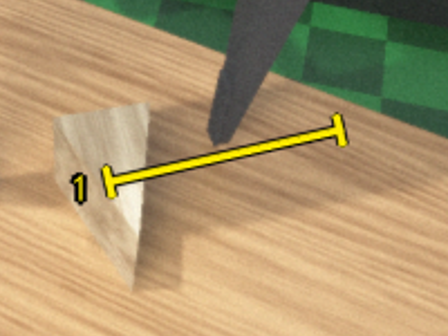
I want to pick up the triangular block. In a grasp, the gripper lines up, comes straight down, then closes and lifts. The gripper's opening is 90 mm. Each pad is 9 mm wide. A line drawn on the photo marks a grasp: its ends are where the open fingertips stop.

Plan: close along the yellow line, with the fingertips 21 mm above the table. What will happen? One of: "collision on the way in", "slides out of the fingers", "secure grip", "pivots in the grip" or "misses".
collision on the way in
